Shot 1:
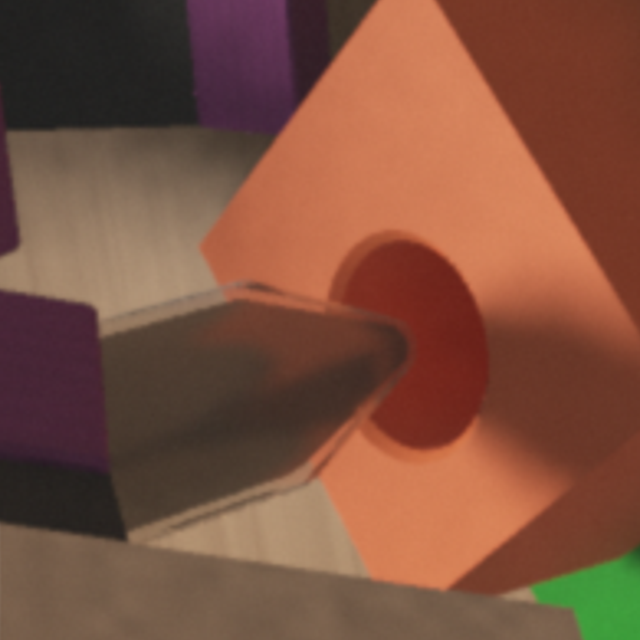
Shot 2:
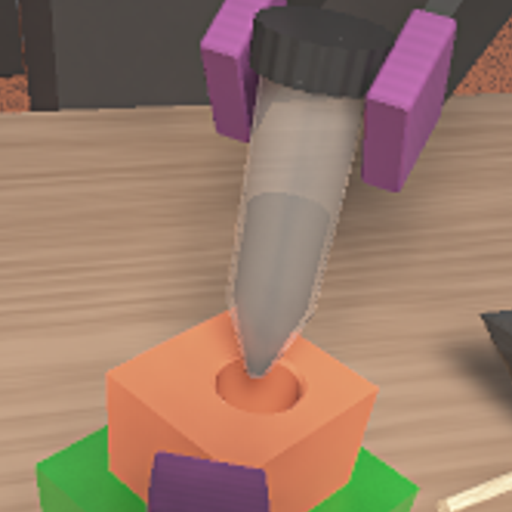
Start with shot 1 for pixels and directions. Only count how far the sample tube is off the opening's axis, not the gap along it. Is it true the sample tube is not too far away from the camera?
Yes

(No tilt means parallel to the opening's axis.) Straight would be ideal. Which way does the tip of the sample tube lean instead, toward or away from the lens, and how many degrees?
Away from the lens, 3°

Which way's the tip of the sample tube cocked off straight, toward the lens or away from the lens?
Away

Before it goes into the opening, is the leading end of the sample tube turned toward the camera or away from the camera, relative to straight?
away

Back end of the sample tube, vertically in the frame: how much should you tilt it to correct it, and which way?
4°, up
